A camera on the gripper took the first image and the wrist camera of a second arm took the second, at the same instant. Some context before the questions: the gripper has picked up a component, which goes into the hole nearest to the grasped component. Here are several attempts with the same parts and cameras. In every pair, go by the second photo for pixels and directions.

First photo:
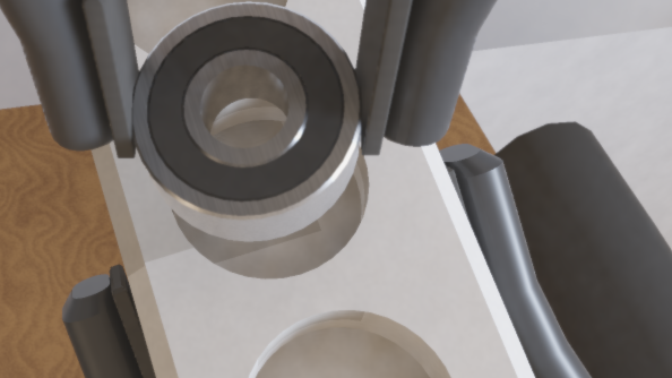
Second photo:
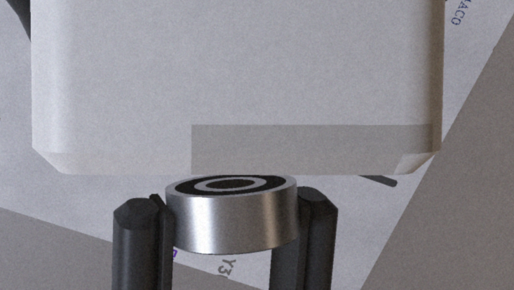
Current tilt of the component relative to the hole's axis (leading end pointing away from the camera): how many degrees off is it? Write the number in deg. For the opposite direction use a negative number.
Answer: 2

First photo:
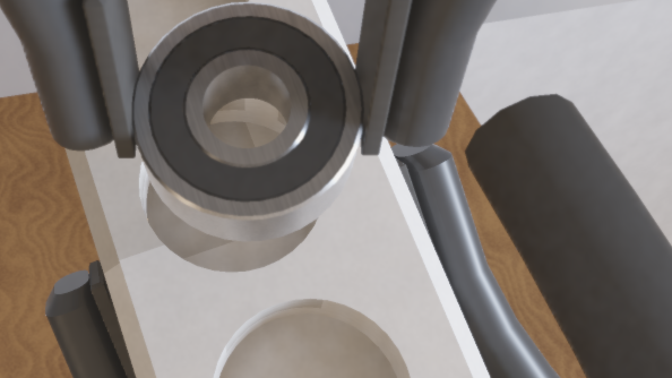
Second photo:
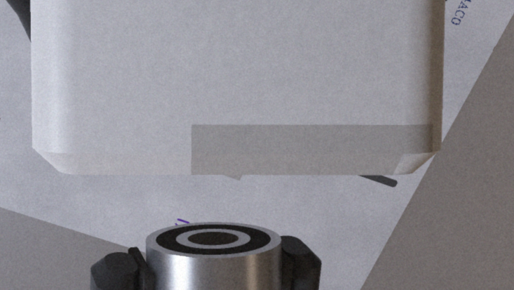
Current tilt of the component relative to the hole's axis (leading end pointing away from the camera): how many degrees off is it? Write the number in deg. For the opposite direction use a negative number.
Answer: 2

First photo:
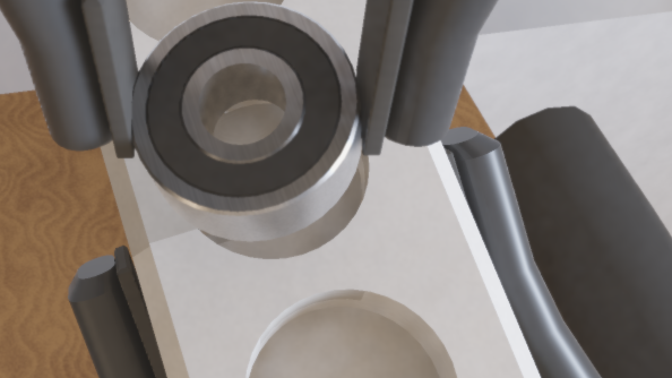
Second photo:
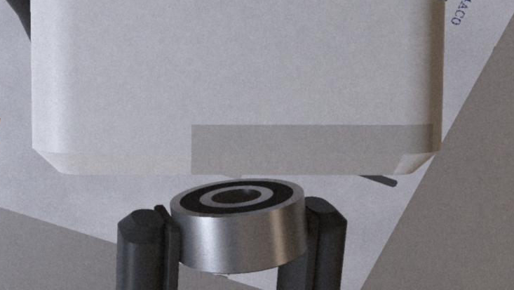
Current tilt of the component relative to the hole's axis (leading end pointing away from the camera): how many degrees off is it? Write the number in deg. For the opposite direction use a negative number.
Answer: -3
